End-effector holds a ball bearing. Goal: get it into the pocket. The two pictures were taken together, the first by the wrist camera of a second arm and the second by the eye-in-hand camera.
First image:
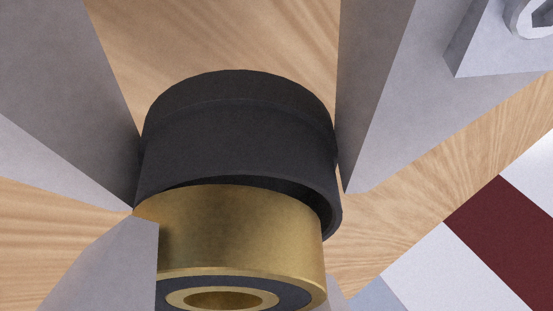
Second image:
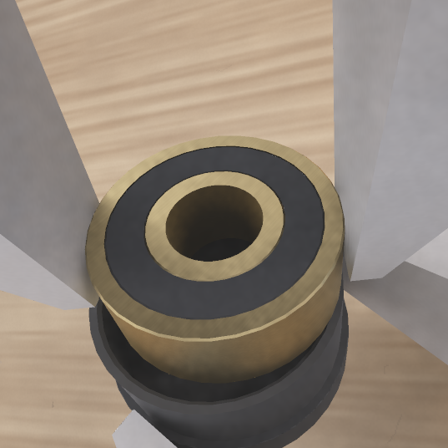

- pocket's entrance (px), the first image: x=240, y=226
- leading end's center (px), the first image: x=228, y=231
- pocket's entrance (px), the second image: x=215, y=283
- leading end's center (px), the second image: x=226, y=272
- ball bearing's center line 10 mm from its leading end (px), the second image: x=218, y=237
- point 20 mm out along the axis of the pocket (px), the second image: x=191, y=213
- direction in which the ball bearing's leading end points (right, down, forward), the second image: [0.07, 0.63, 0.77]
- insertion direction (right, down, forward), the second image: [0.09, 0.60, 0.79]
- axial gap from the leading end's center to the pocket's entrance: 1.2 mm
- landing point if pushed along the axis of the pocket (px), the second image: x=227, y=276
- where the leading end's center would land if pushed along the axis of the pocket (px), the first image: x=228, y=226
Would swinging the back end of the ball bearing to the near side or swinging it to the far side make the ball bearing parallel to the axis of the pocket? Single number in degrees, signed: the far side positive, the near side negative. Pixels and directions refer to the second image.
-1.6
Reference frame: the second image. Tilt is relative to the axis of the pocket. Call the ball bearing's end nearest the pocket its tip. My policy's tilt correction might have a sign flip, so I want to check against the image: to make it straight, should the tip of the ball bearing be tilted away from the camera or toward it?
The tip should be tilted away from the camera.
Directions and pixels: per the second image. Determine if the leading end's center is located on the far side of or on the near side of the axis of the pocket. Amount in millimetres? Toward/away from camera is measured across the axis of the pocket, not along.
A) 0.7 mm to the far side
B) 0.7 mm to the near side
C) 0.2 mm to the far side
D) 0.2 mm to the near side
A
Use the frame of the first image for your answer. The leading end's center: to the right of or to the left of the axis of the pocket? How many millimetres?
2.6 mm left
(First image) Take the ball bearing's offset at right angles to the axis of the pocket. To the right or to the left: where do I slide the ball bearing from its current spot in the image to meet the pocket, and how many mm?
To the right, 2.6 mm
